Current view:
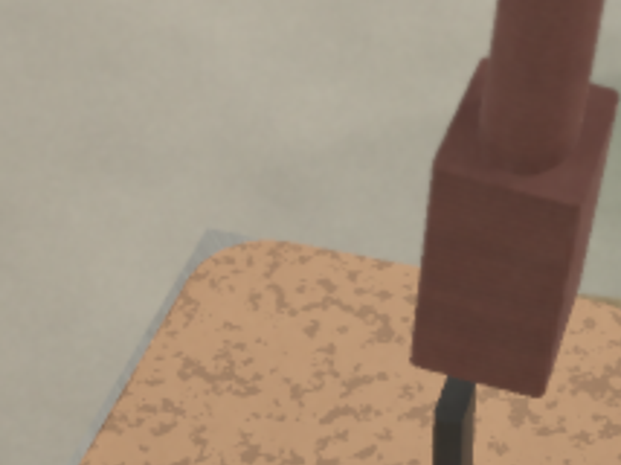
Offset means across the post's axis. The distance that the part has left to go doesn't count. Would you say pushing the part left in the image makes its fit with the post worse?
No

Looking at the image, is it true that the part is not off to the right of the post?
No

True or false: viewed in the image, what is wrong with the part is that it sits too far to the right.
True

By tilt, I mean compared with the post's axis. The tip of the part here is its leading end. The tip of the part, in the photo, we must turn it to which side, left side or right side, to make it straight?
right

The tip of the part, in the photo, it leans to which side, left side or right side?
left

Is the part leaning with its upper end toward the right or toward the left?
Its upper end is leaning toward the right.
